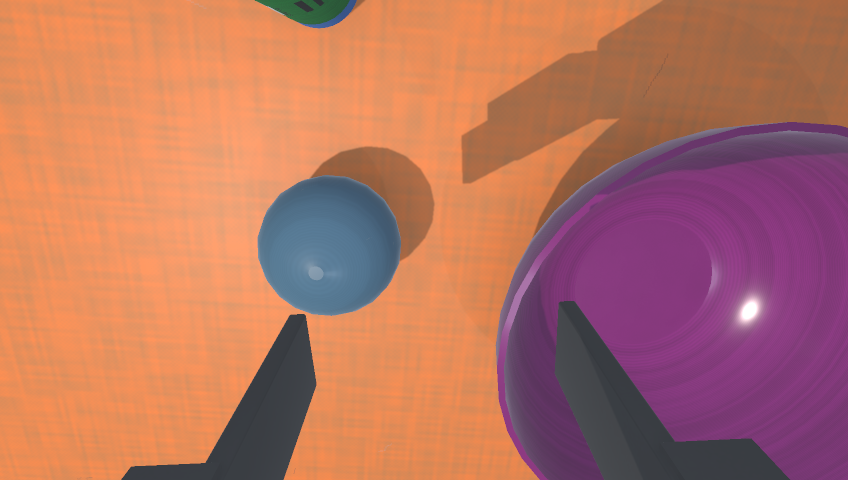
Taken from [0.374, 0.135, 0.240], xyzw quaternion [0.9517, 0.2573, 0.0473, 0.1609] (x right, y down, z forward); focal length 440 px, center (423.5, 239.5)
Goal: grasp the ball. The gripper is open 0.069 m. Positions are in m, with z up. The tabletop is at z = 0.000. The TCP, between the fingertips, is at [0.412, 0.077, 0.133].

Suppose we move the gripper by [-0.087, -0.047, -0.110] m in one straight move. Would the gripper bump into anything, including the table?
Yes

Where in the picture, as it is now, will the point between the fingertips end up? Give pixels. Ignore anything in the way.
[235, 221]

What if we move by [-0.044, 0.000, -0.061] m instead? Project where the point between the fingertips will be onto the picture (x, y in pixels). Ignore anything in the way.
[334, 211]

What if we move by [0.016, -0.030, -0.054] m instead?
[426, 343]

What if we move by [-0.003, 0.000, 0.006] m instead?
[424, 351]
